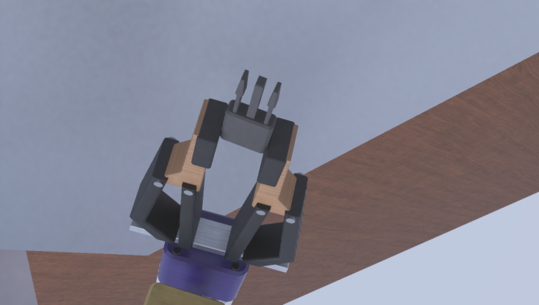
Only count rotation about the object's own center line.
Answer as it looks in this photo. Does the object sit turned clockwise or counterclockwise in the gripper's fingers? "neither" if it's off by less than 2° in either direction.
Clockwise
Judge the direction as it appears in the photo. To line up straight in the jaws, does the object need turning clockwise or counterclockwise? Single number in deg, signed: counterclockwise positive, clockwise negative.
+7
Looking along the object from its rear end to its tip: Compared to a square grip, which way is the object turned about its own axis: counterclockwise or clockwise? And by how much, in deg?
Counterclockwise, 7°
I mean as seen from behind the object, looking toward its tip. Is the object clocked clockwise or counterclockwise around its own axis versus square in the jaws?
Counterclockwise
